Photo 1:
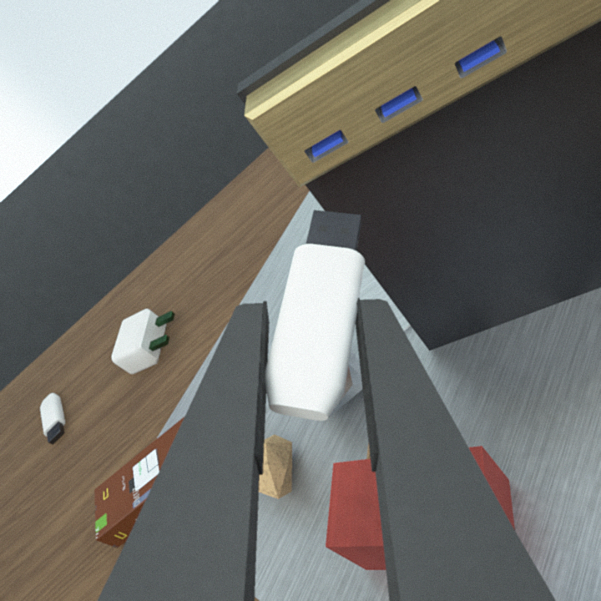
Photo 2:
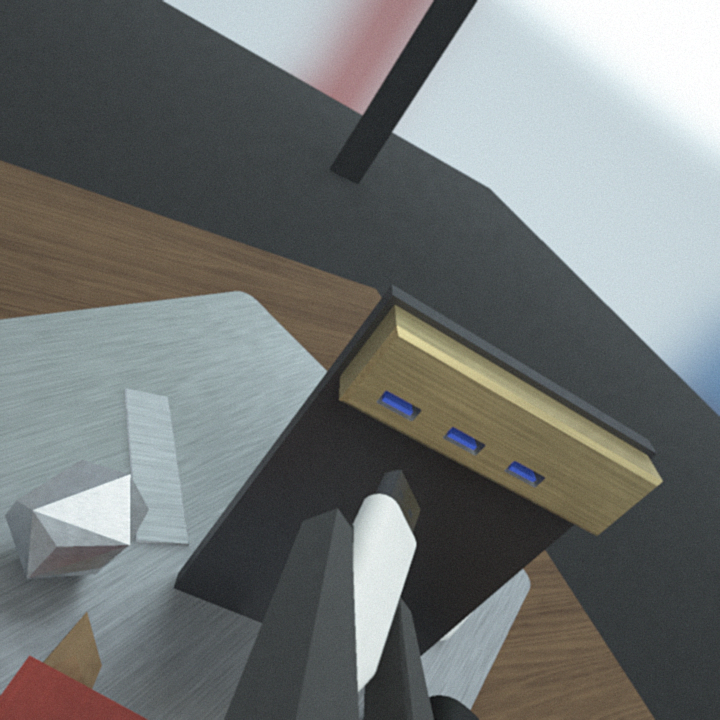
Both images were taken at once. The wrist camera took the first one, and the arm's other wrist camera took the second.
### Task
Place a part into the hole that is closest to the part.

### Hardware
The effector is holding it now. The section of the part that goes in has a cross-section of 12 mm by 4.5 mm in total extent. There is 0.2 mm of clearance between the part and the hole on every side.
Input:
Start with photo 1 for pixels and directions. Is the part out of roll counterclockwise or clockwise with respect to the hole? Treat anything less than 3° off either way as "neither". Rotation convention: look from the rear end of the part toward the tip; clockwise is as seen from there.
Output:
Clockwise

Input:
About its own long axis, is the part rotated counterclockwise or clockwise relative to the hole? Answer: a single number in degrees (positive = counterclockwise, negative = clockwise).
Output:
-30

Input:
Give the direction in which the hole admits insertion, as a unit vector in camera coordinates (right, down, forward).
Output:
[-0.01, -0.72, 0.69]

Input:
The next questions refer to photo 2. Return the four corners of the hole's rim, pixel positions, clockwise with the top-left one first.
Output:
[385, 389], [422, 410], [412, 421], [375, 402]

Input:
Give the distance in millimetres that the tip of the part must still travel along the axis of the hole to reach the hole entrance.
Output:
32.1 mm

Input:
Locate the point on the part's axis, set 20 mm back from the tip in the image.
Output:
[380, 548]

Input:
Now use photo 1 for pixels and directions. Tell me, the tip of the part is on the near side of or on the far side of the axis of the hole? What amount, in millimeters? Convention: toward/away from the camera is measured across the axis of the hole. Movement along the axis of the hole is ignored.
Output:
Far side, 1.5 mm

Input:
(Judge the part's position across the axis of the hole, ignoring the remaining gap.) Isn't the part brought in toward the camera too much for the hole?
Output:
No

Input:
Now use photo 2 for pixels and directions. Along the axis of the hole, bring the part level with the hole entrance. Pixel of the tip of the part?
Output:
[396, 411]

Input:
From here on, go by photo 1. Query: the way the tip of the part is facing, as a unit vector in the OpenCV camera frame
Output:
[0.19, -0.85, 0.50]

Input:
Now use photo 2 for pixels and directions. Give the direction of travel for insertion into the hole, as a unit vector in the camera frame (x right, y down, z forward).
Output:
[0.00, -0.52, 0.85]

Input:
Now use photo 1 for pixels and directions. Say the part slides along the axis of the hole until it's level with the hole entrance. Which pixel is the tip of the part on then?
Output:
[330, 150]

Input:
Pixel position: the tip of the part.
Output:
[337, 217]

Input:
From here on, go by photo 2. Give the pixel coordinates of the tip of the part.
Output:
[402, 491]

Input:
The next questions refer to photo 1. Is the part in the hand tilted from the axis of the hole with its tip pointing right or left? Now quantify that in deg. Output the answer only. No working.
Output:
Right, 13°

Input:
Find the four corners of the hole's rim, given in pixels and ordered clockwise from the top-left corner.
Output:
[303, 150], [340, 129], [349, 142], [312, 163]

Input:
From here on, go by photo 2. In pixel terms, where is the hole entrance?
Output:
[399, 406]

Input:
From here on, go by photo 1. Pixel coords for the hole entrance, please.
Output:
[326, 146]

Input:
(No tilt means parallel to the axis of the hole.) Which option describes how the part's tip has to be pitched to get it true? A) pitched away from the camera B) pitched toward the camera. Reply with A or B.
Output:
A

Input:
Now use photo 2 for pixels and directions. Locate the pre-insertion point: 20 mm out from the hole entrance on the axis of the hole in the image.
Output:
[403, 452]

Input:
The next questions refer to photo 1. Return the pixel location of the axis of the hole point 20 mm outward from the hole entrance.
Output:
[329, 185]

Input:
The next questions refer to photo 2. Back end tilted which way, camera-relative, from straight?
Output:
Toward the camera.

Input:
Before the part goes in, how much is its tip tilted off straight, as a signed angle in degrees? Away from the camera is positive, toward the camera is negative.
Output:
+7°
